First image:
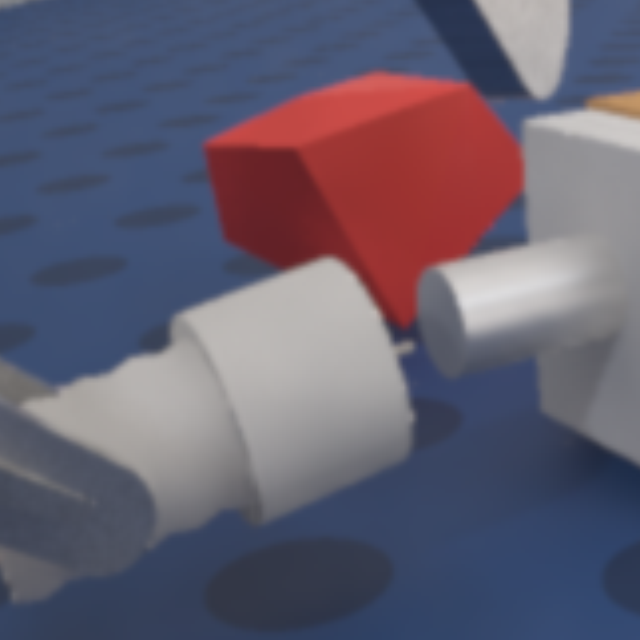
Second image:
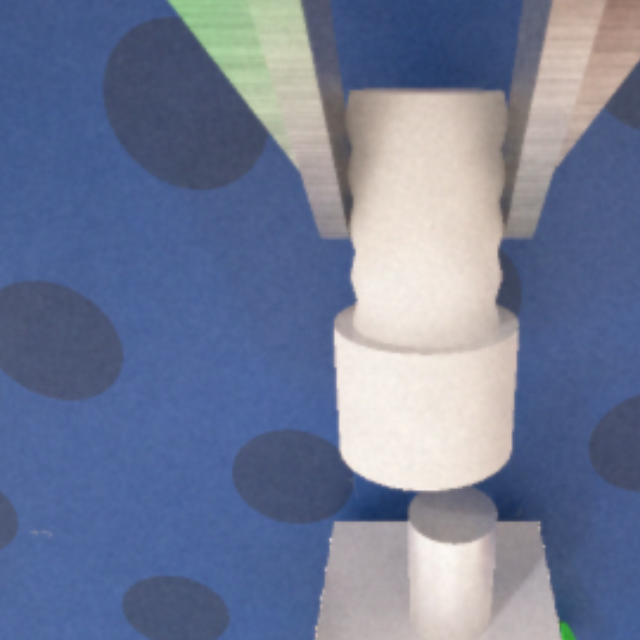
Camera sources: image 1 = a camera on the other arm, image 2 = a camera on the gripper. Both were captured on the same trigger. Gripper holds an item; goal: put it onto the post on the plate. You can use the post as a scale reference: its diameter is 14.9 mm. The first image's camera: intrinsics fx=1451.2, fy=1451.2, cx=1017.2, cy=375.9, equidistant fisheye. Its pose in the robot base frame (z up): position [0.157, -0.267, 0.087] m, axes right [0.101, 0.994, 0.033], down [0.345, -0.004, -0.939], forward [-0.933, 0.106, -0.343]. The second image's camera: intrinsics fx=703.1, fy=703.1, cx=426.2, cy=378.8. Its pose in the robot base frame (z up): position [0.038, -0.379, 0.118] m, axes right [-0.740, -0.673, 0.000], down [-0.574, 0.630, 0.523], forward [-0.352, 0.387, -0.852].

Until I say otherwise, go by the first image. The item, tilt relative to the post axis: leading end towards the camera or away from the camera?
towards
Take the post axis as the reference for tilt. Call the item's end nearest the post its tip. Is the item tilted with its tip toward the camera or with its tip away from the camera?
It's tilted 3° with its tip toward the camera.
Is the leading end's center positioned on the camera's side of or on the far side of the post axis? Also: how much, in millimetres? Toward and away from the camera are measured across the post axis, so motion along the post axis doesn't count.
4.0 mm to the camera's side
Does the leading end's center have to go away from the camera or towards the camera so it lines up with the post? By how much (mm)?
4.0 mm away
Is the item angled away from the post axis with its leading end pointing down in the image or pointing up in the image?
up
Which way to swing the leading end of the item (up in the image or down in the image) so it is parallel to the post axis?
down
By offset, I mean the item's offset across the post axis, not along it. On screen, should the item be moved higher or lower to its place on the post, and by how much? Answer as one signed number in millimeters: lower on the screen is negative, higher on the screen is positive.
+2.1 mm
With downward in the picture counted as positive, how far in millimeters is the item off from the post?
+2.1 mm
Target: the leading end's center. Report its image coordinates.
(362, 360)
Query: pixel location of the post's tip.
(441, 323)
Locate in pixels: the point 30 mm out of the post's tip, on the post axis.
(229, 377)
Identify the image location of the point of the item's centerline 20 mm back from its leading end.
(219, 419)
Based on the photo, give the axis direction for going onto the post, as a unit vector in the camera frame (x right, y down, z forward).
[0.67, -0.24, 0.71]
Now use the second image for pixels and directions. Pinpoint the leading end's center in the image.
(425, 444)
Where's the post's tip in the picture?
(452, 512)
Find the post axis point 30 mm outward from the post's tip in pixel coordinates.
(456, 356)
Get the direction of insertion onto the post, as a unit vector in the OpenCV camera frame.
[0.00, 0.85, 0.52]
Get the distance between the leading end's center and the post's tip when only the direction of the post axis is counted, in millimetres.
13.6
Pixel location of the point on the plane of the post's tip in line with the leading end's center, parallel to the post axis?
(426, 509)
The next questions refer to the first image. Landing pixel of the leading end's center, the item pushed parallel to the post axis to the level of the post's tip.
(456, 335)
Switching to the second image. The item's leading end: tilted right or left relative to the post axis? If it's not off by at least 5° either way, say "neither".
neither
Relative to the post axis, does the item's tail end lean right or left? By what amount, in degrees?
0°
